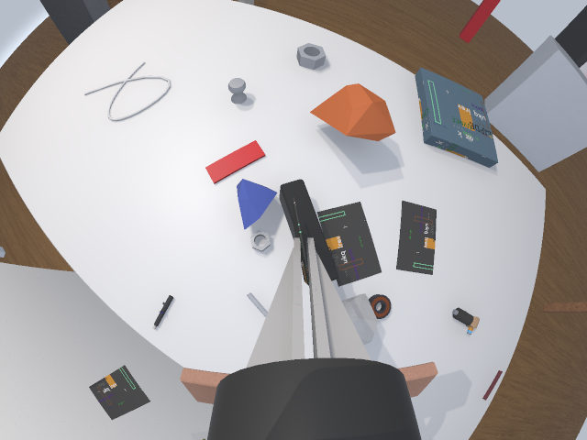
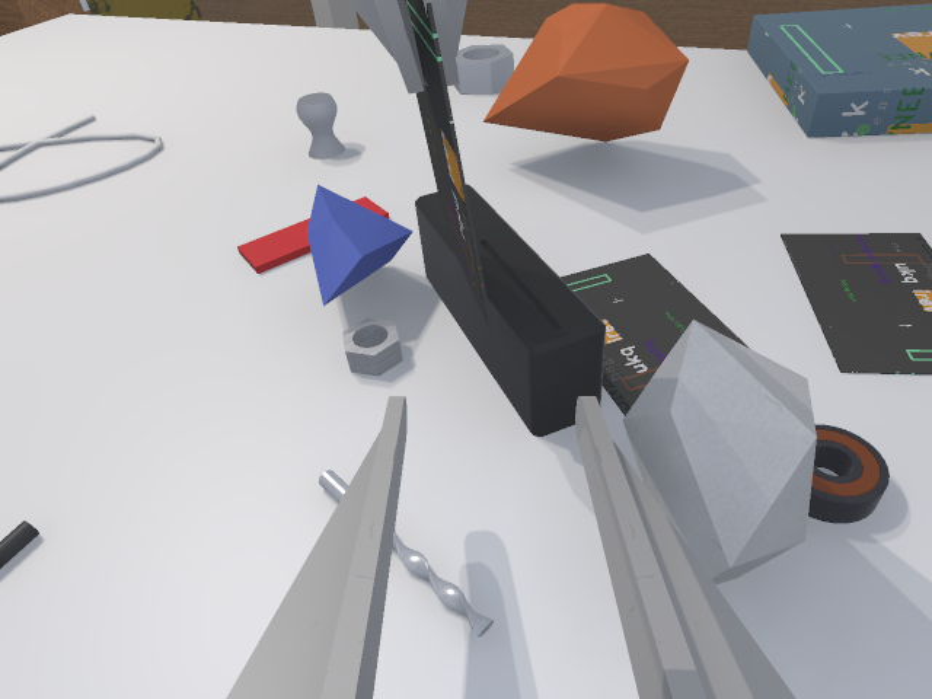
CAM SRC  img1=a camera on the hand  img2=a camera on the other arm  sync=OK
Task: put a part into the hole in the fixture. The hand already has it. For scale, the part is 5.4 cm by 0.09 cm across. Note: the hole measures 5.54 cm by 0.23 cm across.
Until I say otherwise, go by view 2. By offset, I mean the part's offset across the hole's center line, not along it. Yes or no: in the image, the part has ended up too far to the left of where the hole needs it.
Yes
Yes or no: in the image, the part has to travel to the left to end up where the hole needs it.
No
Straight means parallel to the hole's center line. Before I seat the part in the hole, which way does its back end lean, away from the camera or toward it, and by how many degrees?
Toward the camera, by 2 degrees.
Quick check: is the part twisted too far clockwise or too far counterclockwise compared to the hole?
clockwise
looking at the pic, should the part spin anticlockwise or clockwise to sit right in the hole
anticlockwise
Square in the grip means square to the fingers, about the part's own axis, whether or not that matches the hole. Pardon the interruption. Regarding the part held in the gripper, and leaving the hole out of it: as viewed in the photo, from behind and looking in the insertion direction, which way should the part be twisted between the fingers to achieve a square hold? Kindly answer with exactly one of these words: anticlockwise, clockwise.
clockwise
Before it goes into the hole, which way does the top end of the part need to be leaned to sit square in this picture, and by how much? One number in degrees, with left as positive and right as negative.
-5°
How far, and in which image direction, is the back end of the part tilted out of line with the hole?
5° to the left
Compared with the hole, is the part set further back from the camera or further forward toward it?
Further forward
